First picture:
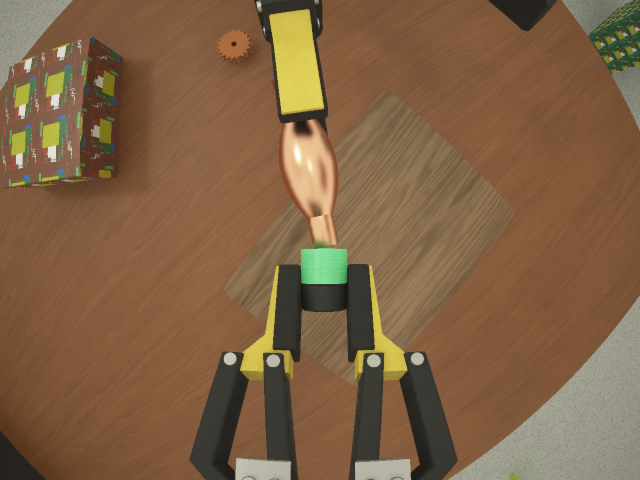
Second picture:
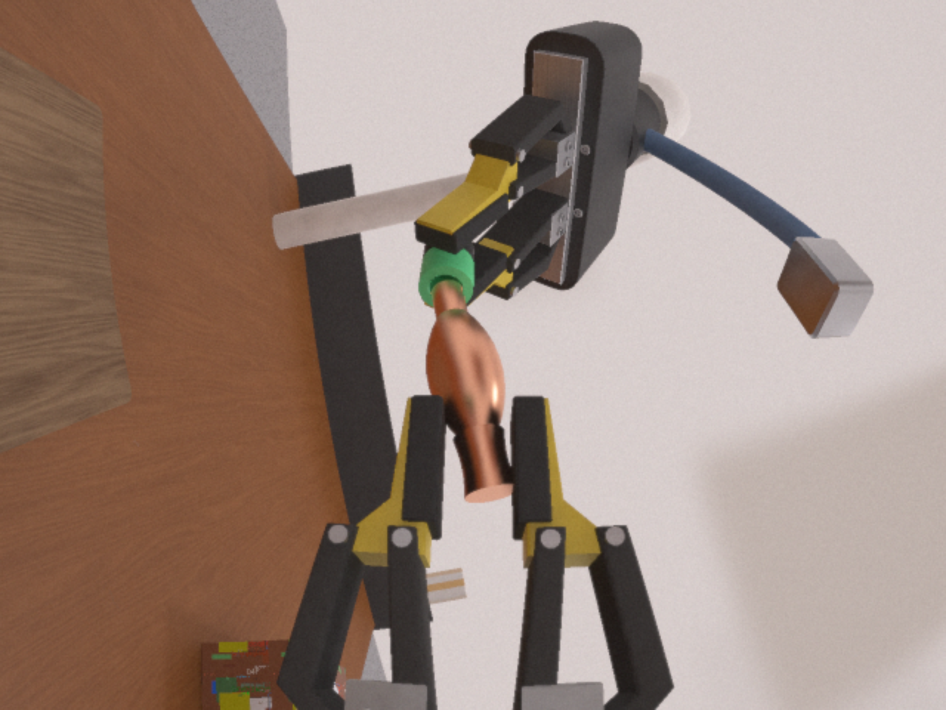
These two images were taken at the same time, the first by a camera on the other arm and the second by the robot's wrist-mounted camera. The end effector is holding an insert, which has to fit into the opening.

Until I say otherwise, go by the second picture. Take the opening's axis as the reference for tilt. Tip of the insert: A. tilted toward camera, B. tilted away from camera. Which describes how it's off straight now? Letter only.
A

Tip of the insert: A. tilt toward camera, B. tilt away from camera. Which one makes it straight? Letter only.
B

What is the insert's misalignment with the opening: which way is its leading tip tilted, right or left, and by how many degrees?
Left, 13 degrees

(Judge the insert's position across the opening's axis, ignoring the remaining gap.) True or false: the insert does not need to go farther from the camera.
False
